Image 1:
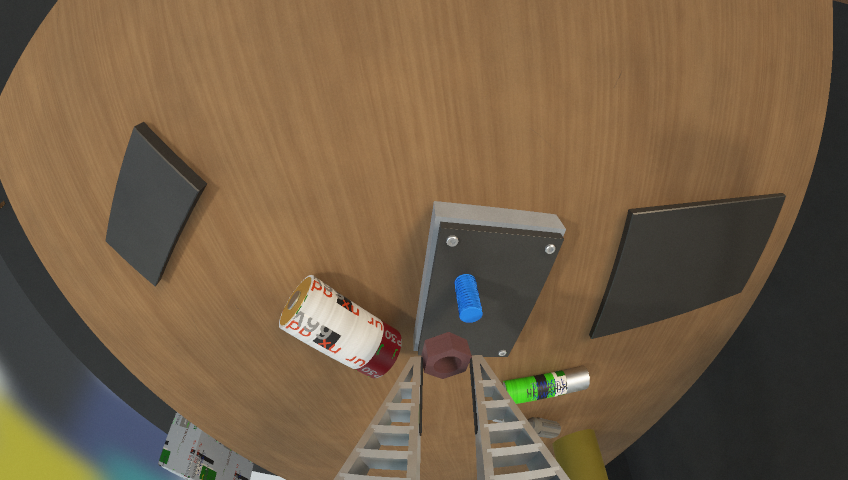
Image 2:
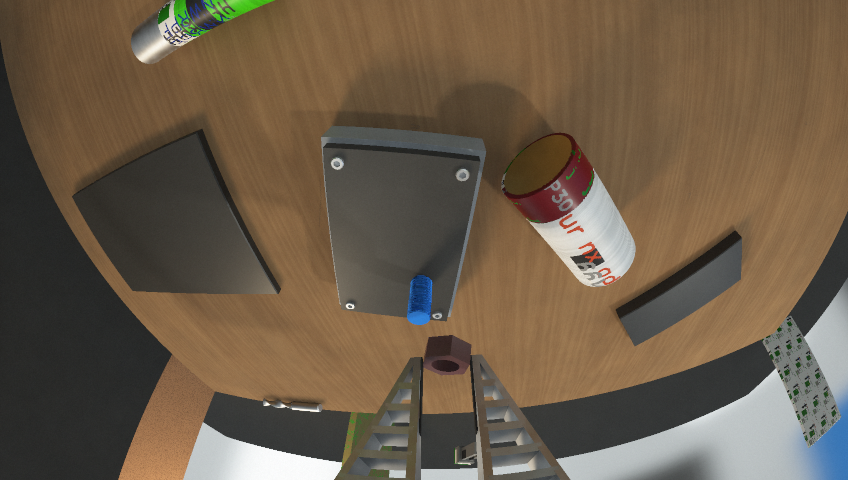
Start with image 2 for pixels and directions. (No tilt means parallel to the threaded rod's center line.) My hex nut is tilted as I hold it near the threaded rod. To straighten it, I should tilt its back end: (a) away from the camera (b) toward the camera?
b
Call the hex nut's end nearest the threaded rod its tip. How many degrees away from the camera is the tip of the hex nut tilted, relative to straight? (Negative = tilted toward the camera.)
-4°
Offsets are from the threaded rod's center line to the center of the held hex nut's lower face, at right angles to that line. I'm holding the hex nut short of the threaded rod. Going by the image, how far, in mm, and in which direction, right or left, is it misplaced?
12 mm, right
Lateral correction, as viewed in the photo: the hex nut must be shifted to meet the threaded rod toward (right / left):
Left
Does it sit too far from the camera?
No.
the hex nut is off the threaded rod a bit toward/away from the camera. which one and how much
toward, 2 mm
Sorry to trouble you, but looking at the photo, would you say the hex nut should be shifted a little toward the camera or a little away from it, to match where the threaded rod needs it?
away
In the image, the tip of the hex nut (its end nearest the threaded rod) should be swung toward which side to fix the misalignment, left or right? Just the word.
left
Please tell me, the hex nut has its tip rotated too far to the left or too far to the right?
Too far to the right.
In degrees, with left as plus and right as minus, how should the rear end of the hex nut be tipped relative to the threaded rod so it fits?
-6°
